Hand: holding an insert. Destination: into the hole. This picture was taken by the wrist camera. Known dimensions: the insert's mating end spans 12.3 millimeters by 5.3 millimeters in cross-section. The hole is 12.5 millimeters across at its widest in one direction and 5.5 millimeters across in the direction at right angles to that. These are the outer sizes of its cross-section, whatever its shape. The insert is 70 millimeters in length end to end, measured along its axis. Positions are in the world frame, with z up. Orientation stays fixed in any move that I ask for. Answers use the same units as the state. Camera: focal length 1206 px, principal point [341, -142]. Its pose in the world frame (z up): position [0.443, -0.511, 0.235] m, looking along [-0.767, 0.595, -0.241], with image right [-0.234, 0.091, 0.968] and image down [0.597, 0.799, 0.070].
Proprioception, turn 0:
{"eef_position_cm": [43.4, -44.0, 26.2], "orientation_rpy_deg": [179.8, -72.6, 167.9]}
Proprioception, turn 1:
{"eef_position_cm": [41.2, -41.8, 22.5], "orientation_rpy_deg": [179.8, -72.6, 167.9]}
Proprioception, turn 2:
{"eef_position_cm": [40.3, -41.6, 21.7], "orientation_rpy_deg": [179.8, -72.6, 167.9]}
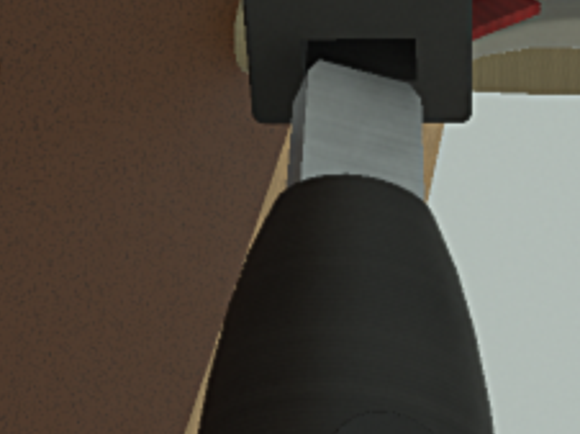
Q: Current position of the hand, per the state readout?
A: [40.3, -41.6, 21.7]

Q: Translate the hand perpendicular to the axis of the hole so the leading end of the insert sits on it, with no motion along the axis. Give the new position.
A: [40.3, -41.6, 21.7]

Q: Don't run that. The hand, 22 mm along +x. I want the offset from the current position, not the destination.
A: [2.2, 0.0, 0.0]

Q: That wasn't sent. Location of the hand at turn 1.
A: [41.2, -41.8, 22.5]
